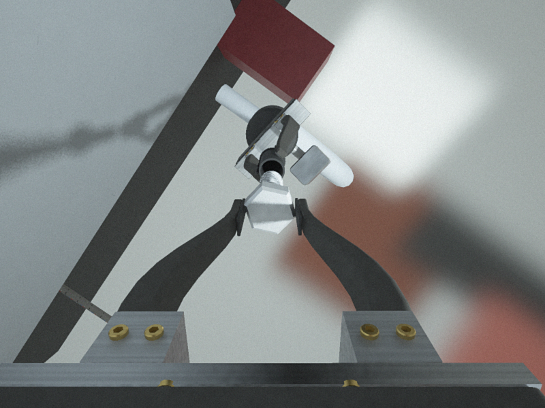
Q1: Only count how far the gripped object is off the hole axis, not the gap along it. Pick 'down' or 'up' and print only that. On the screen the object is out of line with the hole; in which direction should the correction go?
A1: up
